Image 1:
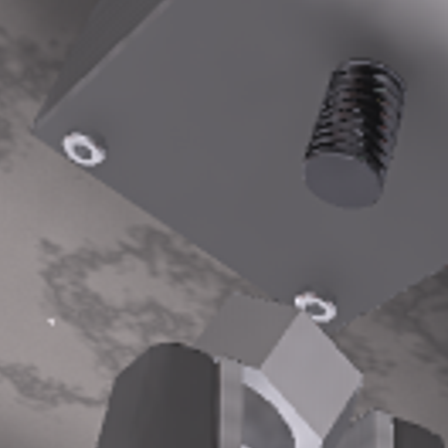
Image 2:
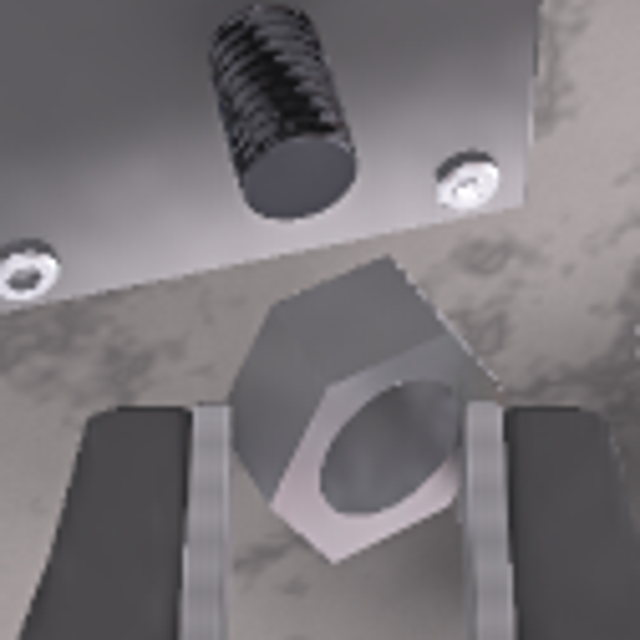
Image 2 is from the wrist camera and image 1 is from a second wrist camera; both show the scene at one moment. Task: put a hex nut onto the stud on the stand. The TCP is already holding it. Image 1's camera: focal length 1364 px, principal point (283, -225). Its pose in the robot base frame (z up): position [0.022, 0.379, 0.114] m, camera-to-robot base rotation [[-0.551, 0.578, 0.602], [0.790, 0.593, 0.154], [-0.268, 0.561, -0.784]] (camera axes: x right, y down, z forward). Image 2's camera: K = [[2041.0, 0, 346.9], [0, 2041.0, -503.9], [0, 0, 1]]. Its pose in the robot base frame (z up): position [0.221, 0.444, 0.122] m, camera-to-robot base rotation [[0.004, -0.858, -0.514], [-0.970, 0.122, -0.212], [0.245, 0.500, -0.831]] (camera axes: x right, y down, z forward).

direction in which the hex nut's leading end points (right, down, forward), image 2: [-0.49, -0.34, 0.81]
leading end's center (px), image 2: (330, 362)
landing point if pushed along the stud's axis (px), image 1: (337, 206)
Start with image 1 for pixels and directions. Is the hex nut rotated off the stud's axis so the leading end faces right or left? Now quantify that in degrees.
right, 17 degrees
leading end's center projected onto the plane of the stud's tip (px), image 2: (271, 152)
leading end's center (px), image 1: (293, 355)
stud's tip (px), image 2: (301, 180)
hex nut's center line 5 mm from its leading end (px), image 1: (261, 401)
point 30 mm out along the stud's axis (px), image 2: (431, 631)
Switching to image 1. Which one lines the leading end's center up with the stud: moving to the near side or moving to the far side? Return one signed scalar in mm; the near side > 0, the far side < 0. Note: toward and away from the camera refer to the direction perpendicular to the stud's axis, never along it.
+4
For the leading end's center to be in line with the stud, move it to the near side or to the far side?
near side
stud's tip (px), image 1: (340, 182)
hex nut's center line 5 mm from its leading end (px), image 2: (374, 424)
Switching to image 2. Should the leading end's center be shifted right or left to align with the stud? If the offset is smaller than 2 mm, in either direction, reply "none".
none
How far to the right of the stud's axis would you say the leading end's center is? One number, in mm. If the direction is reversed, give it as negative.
-1
